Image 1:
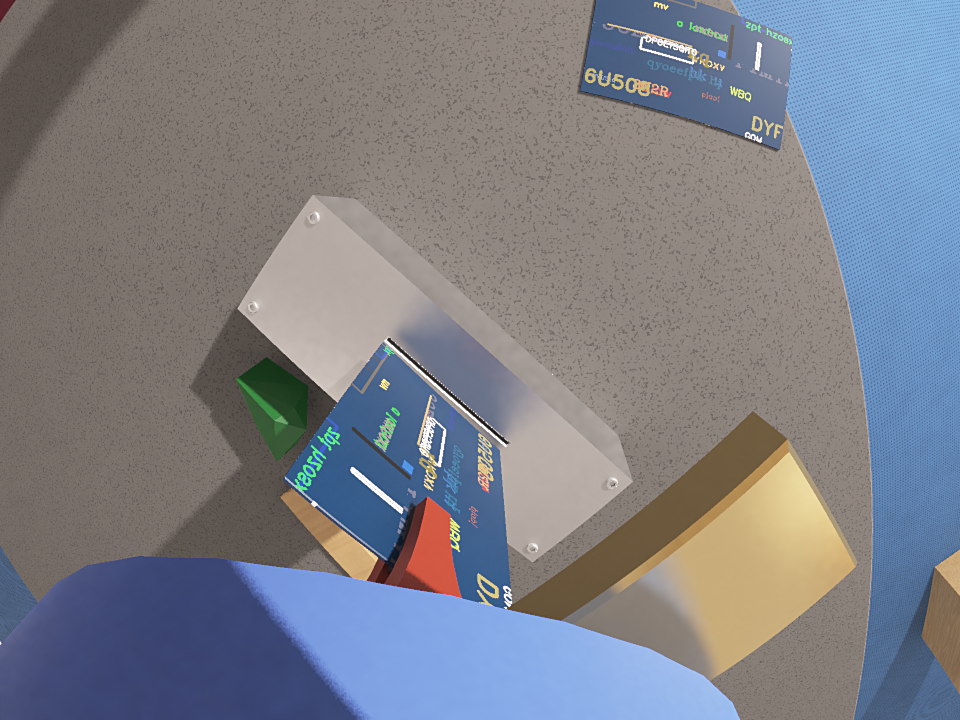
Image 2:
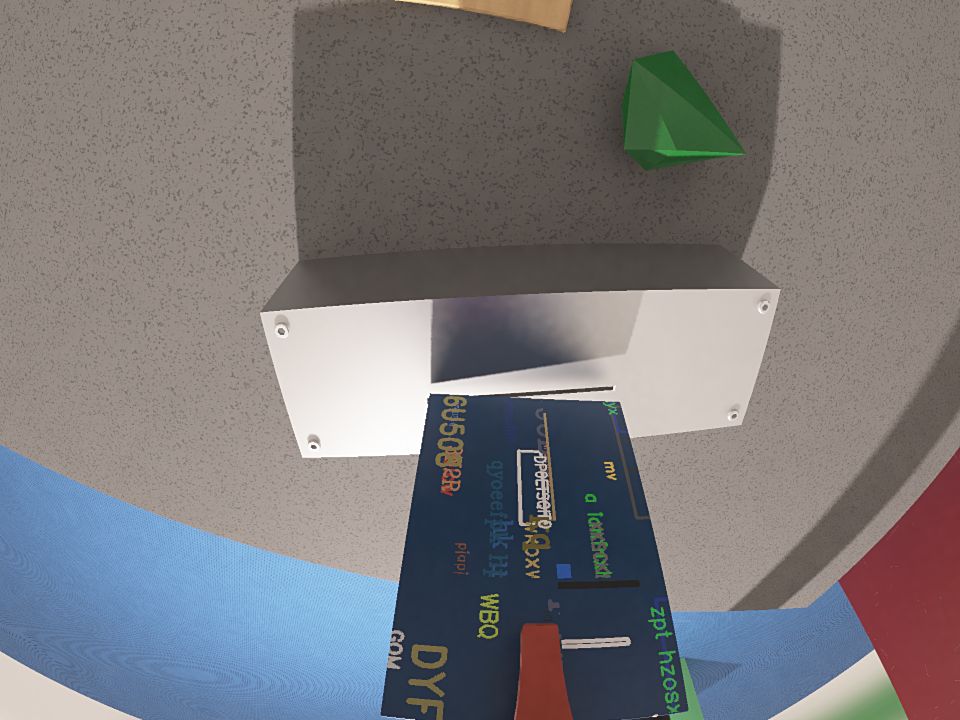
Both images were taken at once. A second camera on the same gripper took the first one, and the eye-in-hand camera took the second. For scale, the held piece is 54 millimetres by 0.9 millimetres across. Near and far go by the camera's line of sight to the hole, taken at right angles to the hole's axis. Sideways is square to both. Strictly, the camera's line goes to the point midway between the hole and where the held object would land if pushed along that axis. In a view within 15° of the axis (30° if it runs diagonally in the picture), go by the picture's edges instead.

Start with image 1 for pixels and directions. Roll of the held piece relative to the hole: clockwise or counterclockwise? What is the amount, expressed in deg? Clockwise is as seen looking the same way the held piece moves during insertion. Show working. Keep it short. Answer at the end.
Across its tip, its midline runs from [385, 345] to [496, 448]
Matched to the hole, that would run from [382, 349] to [499, 445]
So it's rolled about 4° clockwise
Final answer: clockwise, 4°

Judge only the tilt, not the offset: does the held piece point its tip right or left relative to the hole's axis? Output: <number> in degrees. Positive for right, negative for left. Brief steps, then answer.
Tip at [442, 398]
50 mm back along its center line: [426, 475]
If it were straight, that would be at [401, 472]
The difference has a component of 23.4 px right
At about 4.23 px/mm, that's 23.4 / 4.23 = 5.5 mm
Its rear end leans asin(5.5 / 50) = 6° that way, so its tip points left
Final answer: -6

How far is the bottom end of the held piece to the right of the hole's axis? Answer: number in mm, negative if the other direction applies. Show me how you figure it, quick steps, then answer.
Tip at [442, 398], hole at [447, 392]
Gap along the axis ≈ 3.8 mm
Pushed straight in, it lands at [444, 395]
Its miss has a component of 2.1 px left
Scale that way ≈ 2.97 px/mm
Offset = 2.1 / 2.97 = 0.7 mm
Final answer: -0.7

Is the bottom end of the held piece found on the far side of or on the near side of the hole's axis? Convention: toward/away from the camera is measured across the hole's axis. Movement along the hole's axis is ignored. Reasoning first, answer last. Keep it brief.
Image 1: tip at [442, 398], hole at [447, 392]
Image 2: tip at [526, 398], hole at [523, 395]
Let g be the gap along the axis, d the offset away from image 1's camera, and s the offset to the right in image 1
s ≈ -0.7 mm
In image 1 it looks 2.7 mm out along the axis: 0.39 g + 0.92 d + 0.01 s = 2.7
In image 2 it looks 1.2 mm out along the axis: 0.6 g - 0.8 d + 0.03 s = 1.2
Solving: g = 3.8 mm, d = 1.3 mm
Final answer: far side
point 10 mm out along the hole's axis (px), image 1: [442, 403]
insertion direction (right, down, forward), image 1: [0.12, -0.28, 0.95]
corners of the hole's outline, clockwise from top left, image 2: [431, 398], [611, 387], [610, 391], [431, 402]
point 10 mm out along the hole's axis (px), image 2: [528, 416]
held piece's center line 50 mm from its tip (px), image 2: [534, 554]
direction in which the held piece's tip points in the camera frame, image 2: [0.03, -0.59, 0.81]
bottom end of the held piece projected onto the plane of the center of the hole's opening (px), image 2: [524, 390]
